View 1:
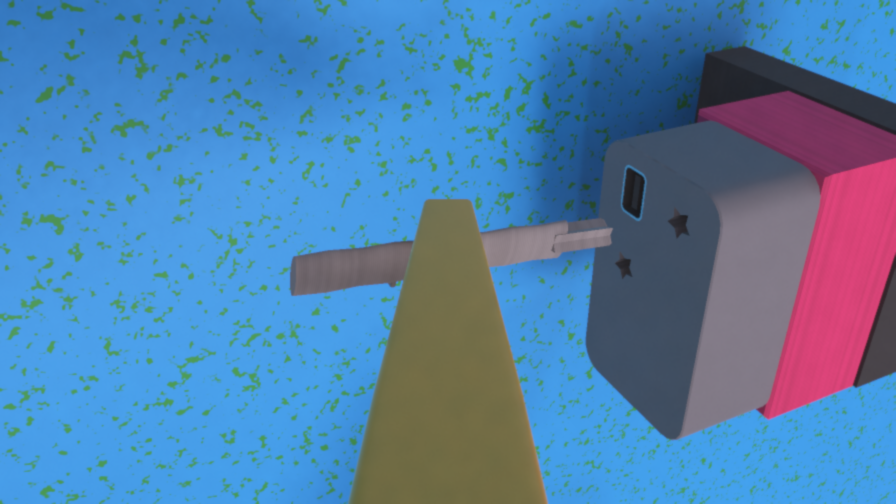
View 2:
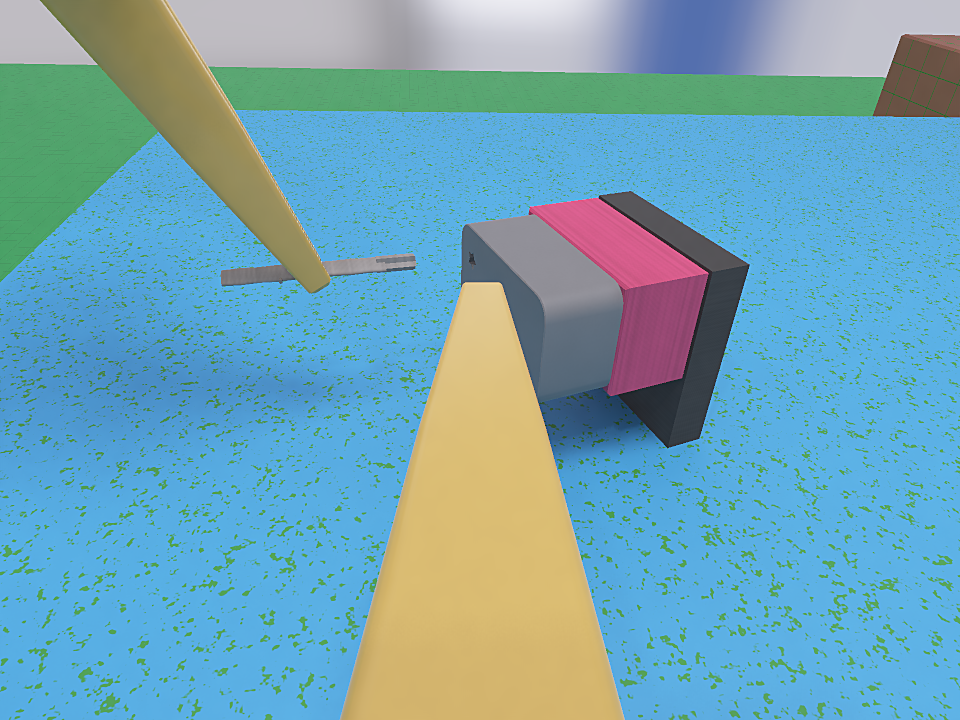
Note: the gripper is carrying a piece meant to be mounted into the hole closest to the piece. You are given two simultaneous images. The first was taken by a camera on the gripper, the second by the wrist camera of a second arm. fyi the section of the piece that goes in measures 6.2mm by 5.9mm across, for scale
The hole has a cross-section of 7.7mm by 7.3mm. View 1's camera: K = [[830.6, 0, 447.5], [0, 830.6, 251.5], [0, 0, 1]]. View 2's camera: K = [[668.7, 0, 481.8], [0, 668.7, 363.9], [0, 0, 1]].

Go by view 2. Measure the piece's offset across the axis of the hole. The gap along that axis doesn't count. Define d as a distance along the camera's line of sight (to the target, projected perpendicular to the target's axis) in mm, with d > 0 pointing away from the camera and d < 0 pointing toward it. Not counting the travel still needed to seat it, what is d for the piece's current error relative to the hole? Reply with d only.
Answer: 3
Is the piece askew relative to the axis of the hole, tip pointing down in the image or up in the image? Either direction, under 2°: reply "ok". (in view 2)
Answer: down
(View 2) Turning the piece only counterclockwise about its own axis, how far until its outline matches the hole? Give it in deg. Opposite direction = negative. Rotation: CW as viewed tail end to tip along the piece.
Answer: 8
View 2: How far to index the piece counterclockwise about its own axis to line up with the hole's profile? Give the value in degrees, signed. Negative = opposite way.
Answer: 8
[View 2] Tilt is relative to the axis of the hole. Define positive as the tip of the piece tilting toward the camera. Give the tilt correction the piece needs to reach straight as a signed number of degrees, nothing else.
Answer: -6
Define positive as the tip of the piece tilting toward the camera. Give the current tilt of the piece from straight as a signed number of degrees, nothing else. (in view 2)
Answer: 6
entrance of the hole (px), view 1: [679, 223]
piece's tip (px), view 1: [605, 232]
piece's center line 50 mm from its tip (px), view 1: [389, 262]
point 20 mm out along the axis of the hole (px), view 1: [606, 243]
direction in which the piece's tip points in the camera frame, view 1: [0.89, -0.12, 0.44]
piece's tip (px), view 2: [415, 261]
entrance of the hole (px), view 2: [472, 260]
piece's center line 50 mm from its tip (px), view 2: [276, 273]
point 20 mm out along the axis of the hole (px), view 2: [422, 268]
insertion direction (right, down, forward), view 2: [0.92, -0.20, 0.34]
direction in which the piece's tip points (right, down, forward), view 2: [0.96, -0.13, 0.25]
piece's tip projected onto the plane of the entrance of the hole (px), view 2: [468, 252]
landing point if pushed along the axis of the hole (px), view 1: [685, 211]
